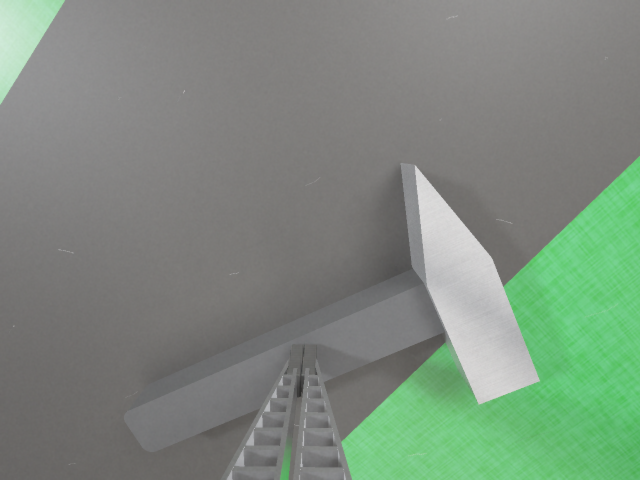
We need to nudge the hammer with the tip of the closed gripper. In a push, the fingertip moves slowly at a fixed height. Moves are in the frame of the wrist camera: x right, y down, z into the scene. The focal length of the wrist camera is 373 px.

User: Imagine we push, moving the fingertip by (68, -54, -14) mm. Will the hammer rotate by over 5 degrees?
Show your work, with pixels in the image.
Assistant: The push goes from (304, 354) to (459, 239).
In the image, it goes mostly right.
The center of mass is at (445, 302). Projected to the push's height, it's at (451, 310).
The push's line passes above the center of mass.
Pushing right, above the center of mass, turns it clockwise.
Answer: Yes.
